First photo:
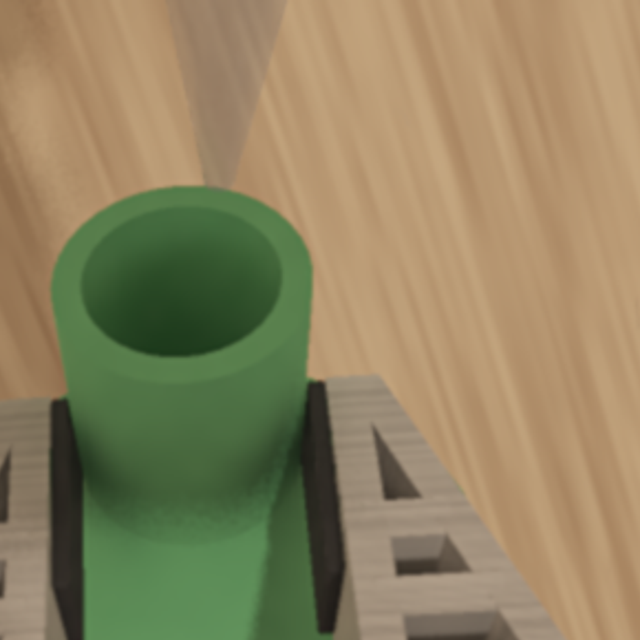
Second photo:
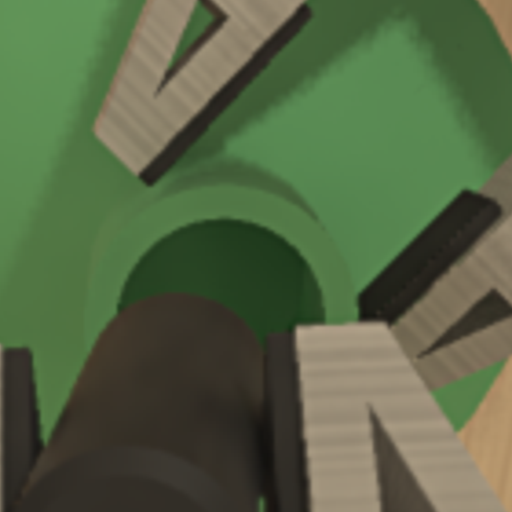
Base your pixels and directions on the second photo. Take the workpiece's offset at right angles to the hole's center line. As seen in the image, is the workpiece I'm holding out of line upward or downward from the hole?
upward
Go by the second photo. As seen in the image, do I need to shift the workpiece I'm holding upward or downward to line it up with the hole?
downward
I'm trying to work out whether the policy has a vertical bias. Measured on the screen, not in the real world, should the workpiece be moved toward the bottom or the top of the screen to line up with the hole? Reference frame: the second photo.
Bottom
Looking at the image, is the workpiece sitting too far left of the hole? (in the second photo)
Yes
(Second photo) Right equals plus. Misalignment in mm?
-2.3 mm
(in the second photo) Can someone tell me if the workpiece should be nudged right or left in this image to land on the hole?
It should be nudged right.
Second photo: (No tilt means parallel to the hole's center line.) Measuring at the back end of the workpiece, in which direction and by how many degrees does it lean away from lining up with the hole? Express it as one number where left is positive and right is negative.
+4°
